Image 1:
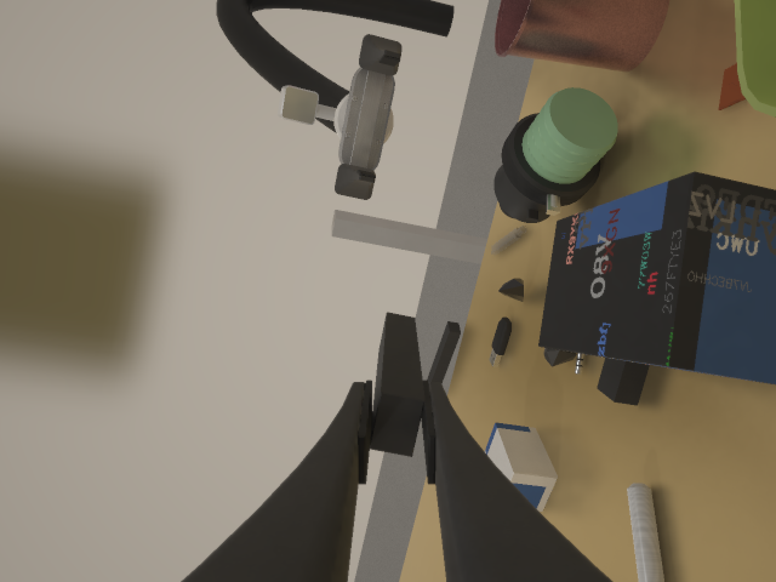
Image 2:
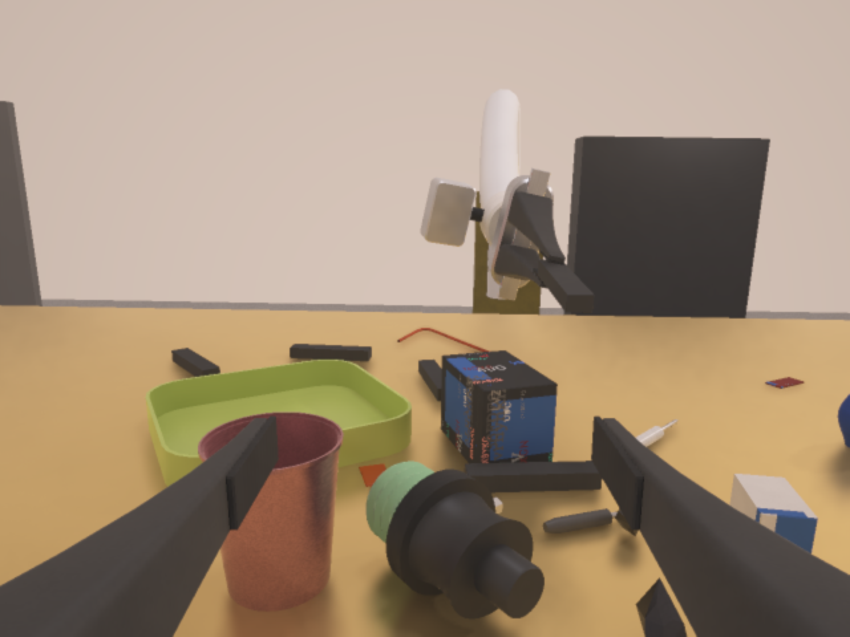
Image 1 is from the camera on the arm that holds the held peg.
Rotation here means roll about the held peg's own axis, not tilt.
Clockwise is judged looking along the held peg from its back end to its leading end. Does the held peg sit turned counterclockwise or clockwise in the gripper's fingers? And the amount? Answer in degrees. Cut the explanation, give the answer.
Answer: Clockwise, 11 degrees
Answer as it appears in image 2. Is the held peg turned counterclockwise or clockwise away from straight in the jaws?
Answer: Counterclockwise
